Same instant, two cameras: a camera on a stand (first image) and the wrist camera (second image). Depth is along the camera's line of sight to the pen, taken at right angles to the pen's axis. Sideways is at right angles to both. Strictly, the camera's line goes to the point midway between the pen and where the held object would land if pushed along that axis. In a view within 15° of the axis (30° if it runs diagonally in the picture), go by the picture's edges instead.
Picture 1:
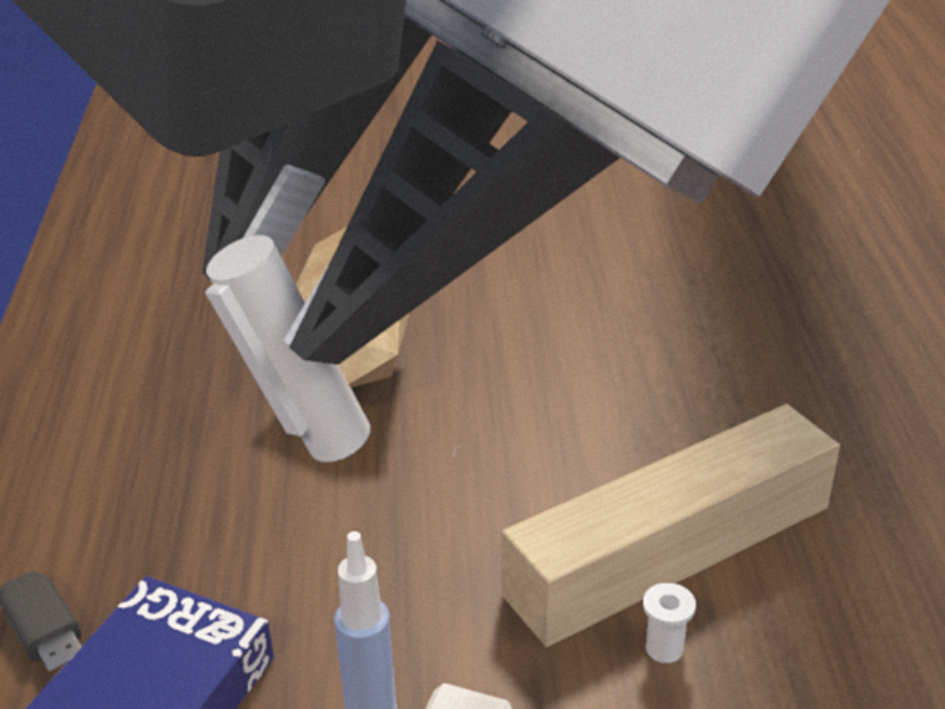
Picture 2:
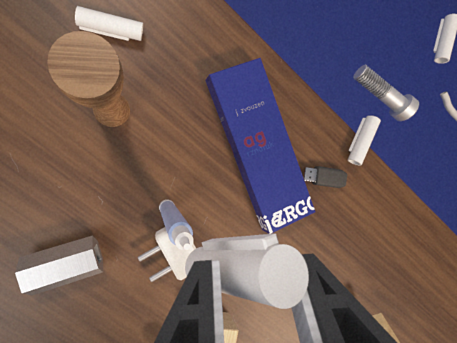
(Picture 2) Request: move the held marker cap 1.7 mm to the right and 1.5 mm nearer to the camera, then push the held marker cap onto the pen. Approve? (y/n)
No. That move goes the wrong way. Tilt the held marker cap's tail end 18° to the left and 7° further from the camera, pivoting on its leading end. Shift the held marker cap 1.7 mm to the left and 1.5 mm nearer to the camera. Then push it straight on.
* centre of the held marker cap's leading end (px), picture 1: [340, 439]
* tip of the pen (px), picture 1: [353, 536]
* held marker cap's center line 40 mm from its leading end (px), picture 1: [255, 284]
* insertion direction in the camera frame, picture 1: [0.01, 0.80, 0.60]
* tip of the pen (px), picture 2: [187, 246]
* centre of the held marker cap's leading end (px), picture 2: [202, 266]
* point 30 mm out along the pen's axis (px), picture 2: [198, 269]
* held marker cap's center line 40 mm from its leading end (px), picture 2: [267, 273]
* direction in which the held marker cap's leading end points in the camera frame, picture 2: [-0.45, 0.22, 0.86]
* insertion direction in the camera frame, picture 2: [-0.26, -0.02, 0.97]
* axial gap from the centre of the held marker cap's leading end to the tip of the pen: 25.3 mm
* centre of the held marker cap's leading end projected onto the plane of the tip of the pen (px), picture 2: [192, 247]
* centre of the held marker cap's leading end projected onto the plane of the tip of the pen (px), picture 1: [349, 529]
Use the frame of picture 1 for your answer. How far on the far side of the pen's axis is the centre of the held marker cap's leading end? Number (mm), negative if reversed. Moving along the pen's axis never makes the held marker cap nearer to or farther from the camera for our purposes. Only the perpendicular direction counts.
2.1
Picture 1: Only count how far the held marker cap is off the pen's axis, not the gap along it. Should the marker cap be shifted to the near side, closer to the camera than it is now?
Yes
